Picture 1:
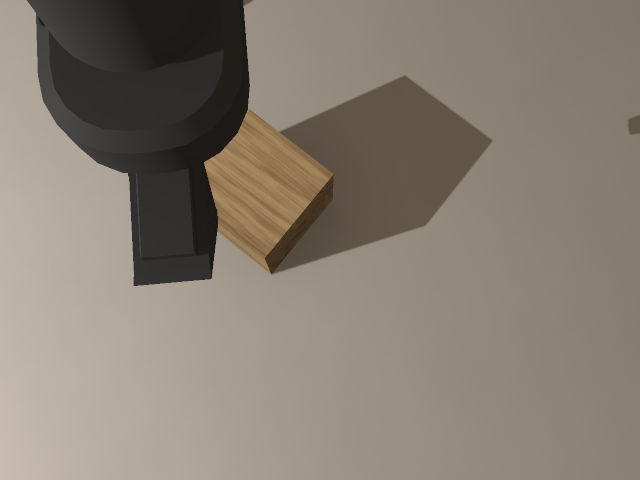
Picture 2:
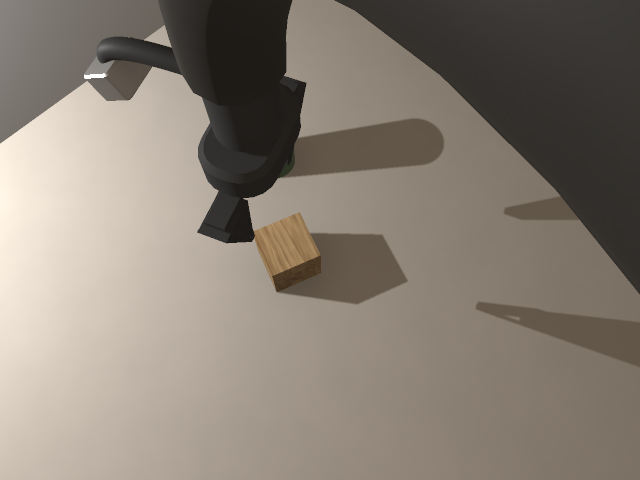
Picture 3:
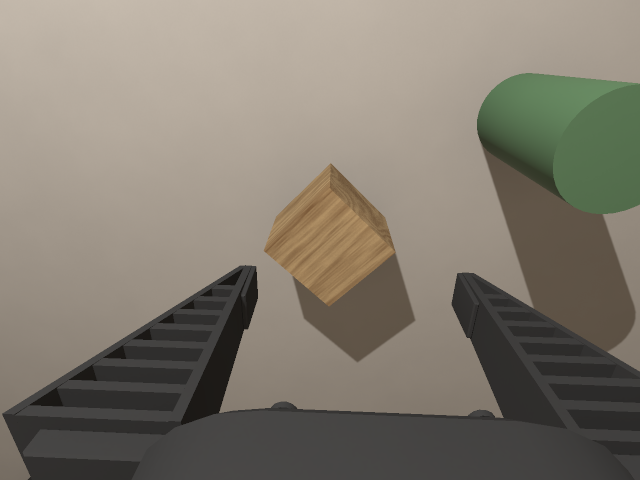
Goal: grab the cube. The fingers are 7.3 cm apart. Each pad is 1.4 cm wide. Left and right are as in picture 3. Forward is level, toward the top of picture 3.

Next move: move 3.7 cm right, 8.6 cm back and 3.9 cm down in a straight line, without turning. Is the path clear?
Yes.
